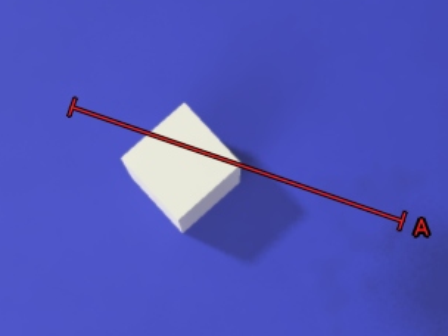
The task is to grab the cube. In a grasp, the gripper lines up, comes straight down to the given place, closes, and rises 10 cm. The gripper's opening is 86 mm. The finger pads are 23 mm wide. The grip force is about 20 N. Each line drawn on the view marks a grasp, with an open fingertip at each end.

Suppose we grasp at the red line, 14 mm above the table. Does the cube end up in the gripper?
Yes
